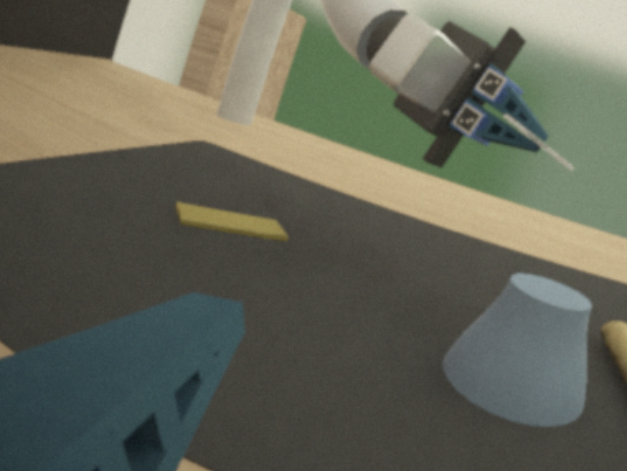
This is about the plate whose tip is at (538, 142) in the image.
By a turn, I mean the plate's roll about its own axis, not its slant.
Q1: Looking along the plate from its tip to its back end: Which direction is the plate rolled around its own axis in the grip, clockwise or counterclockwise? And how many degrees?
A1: clockwise, 4 degrees
